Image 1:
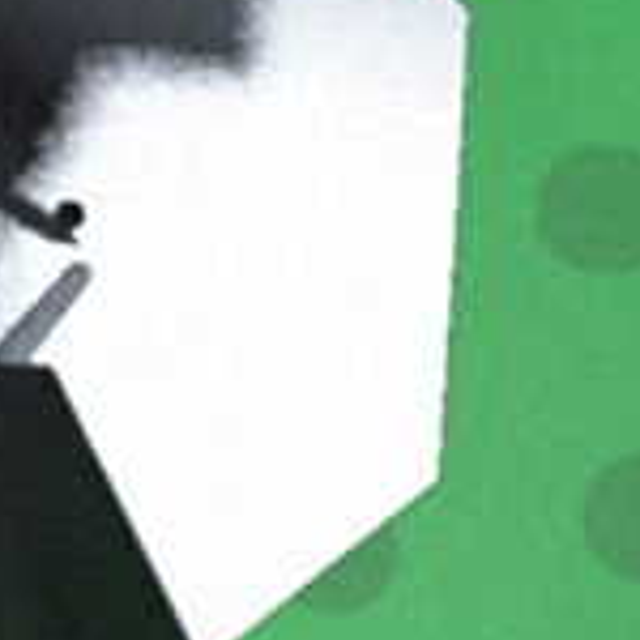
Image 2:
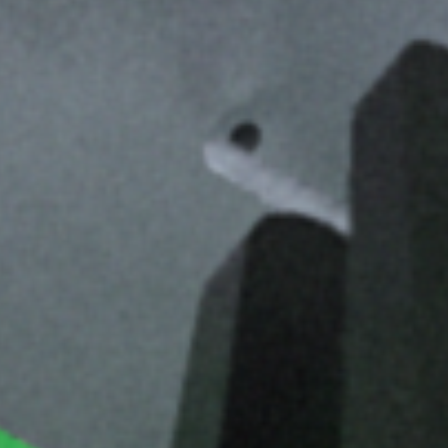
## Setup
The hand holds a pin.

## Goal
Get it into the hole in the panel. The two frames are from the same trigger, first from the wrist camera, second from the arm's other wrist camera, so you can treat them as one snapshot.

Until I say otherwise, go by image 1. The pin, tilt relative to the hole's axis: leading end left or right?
right
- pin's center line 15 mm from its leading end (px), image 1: (44, 316)
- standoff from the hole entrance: 2.0 mm
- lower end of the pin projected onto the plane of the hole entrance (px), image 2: (201, 134)
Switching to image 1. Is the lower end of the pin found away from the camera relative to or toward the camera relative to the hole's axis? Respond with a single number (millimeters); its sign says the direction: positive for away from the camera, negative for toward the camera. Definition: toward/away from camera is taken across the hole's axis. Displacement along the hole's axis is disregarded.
4.2
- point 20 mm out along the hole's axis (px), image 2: (292, 263)
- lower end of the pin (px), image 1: (90, 261)
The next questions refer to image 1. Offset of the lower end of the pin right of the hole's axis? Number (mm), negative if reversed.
0.5
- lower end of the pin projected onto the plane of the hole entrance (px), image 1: (88, 255)
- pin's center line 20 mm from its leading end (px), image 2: (285, 191)
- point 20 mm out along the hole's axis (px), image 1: (89, 280)
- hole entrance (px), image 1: (70, 214)
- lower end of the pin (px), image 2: (205, 146)
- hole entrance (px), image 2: (245, 137)
